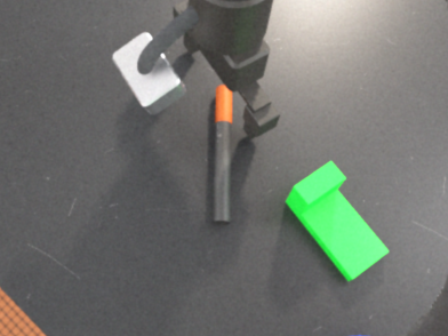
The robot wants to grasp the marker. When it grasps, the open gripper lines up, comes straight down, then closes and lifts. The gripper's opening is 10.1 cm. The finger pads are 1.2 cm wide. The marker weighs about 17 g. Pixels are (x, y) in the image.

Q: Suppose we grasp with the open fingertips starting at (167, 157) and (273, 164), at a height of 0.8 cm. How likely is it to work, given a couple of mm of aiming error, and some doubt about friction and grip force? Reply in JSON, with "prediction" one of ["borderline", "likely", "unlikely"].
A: {"prediction": "borderline"}
